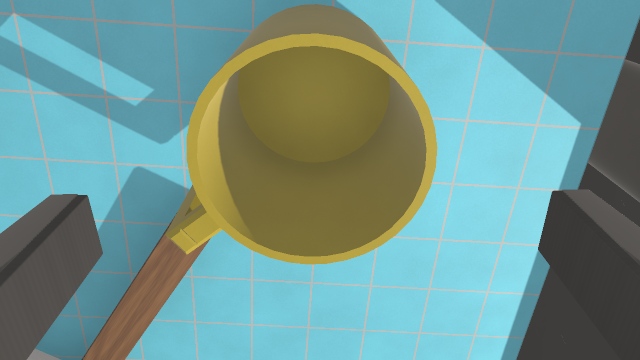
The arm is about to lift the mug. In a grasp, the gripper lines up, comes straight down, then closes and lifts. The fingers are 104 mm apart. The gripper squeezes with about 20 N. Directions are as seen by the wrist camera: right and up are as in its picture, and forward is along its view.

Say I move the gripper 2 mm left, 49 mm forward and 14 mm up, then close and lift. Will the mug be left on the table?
No

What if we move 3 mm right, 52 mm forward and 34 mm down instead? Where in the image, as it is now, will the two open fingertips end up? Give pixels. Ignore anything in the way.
(180, 308) and (479, 305)

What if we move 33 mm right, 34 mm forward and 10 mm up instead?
(257, 181) and (596, 178)

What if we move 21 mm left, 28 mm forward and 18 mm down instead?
(73, 277) and (426, 273)

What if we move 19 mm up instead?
(96, 143) and (543, 139)

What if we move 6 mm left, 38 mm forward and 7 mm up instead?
(138, 189) and (466, 186)

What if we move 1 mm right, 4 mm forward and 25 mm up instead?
(108, 120) and (539, 116)
